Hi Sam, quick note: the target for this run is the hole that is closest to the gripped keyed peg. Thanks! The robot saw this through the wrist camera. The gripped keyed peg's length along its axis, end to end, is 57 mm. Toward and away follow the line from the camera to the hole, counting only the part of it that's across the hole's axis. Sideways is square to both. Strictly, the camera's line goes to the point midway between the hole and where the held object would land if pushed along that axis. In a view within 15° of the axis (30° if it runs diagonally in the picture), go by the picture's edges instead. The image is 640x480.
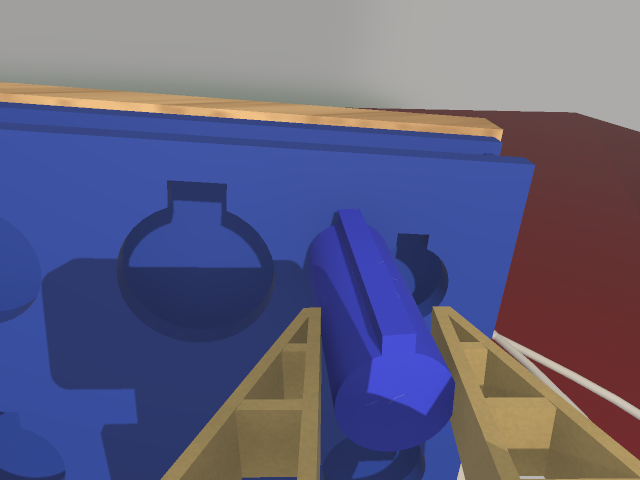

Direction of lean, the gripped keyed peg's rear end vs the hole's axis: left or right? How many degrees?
1° right
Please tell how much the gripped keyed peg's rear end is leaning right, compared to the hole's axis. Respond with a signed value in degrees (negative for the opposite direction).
1
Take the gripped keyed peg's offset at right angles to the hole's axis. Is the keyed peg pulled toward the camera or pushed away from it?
pulled
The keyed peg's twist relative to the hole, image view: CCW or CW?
CCW
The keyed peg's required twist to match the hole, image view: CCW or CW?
CW
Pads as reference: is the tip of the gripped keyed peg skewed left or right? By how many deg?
6° left
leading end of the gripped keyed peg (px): [348, 259]
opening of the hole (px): [405, 285]
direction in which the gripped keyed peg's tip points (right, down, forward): [-0.10, -0.41, 0.91]
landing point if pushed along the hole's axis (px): [347, 254]
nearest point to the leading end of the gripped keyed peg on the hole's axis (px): [407, 291]
